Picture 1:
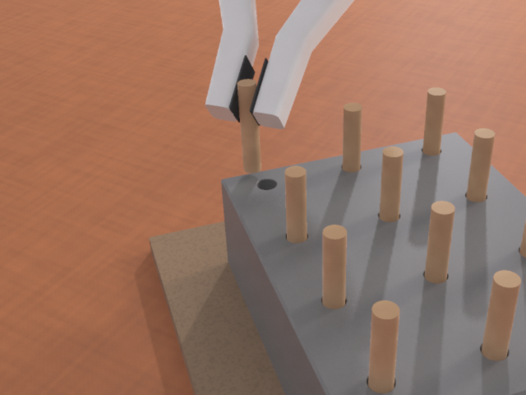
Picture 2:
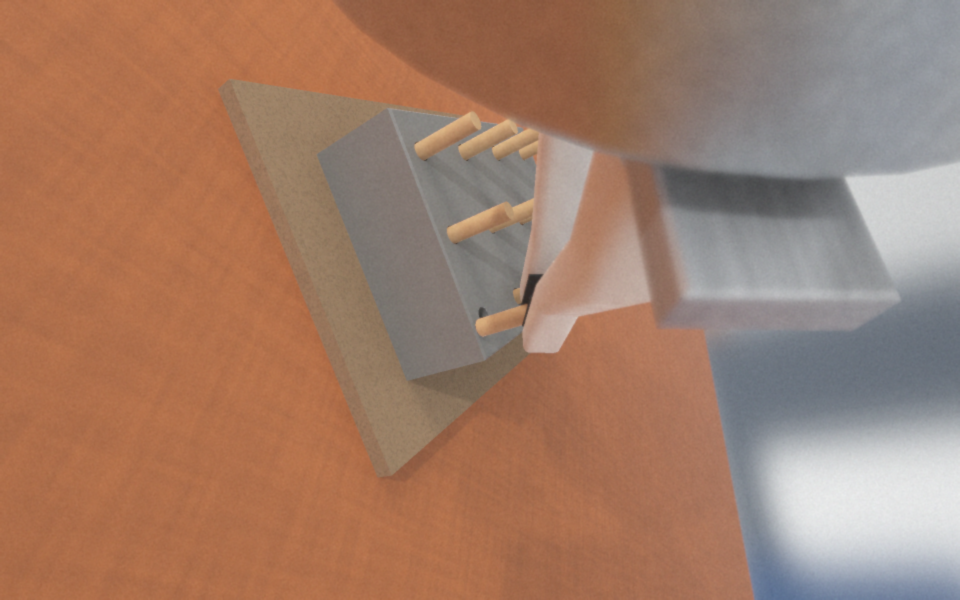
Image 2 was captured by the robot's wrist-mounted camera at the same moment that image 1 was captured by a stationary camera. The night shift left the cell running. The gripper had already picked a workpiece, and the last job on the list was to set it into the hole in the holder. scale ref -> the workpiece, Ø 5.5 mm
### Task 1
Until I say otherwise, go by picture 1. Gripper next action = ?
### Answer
Tilt the workpiece's back end 3.5° toward the camera, pivoting on its tip. Move the workpiece 4 mm right and 6 mm toward the camera. Then slide it straight in.
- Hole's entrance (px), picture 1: (266, 184)
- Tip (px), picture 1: (252, 169)
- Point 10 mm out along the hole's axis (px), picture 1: (265, 155)
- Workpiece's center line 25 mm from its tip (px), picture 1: (247, 93)
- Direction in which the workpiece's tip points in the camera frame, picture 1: [0.05, 0.86, 0.50]
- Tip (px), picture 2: (481, 327)
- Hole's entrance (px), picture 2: (484, 316)
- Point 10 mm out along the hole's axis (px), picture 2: (511, 307)
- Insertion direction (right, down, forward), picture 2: [-0.81, 0.27, 0.52]
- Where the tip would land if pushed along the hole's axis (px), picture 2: (476, 329)
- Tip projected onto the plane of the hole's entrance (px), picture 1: (252, 173)
